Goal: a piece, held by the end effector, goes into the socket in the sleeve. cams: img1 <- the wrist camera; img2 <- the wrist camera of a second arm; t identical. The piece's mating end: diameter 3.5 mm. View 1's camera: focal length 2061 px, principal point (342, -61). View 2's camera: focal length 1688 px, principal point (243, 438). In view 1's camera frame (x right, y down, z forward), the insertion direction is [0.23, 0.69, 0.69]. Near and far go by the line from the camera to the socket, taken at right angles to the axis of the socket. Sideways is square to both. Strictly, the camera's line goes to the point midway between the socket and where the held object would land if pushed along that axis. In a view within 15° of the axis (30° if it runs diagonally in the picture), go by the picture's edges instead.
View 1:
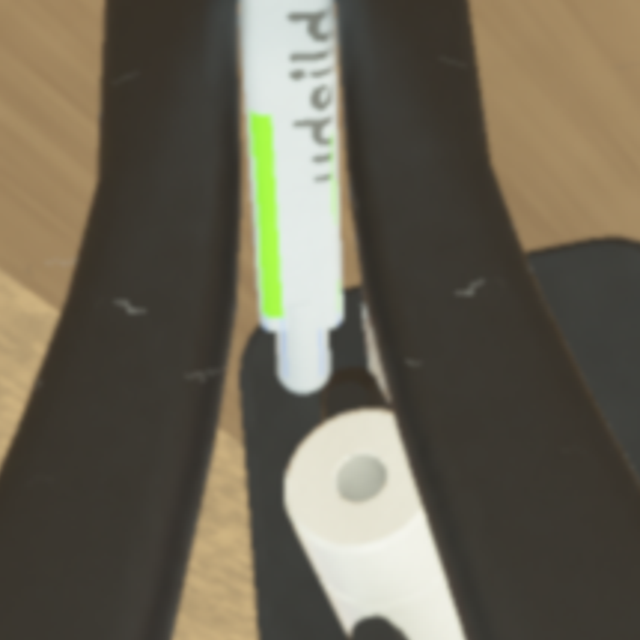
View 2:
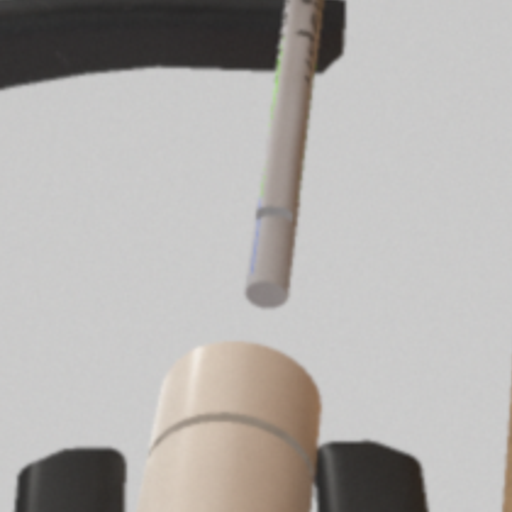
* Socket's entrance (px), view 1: (360, 477)
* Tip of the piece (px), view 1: (303, 371)
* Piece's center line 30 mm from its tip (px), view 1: (289, 77)
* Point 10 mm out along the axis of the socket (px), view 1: (329, 404)
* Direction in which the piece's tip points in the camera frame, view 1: [0.01, 0.72, 0.69]
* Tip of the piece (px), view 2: (266, 295)
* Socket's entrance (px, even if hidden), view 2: (241, 400)
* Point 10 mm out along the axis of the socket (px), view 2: (254, 314)
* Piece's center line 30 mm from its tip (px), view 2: (300, 37)
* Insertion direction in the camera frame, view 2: [-0.10, 0.68, -0.73]
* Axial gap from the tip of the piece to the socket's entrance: 1.37 cm
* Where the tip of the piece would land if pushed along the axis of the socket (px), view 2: (249, 409)
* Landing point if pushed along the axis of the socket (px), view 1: (347, 472)
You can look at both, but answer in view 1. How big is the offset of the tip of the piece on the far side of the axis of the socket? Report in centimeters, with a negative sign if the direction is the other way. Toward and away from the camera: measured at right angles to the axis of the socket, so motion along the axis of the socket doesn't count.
0.08
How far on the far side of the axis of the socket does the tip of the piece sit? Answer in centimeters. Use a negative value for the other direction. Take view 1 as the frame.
0.08
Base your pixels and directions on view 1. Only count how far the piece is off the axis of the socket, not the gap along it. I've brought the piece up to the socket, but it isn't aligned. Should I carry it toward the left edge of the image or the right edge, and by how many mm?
The right edge, 0.7 mm
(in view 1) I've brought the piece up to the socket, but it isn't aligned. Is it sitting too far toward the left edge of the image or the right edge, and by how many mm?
The left edge, 0.7 mm
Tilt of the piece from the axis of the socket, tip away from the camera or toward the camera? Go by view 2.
Away
